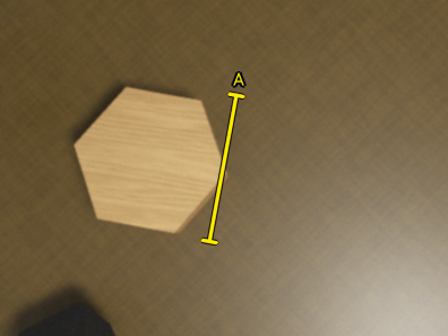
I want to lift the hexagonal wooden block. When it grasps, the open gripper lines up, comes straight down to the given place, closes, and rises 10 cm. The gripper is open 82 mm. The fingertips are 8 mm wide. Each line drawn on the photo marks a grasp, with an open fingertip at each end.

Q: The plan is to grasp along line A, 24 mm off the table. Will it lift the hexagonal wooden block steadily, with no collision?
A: No
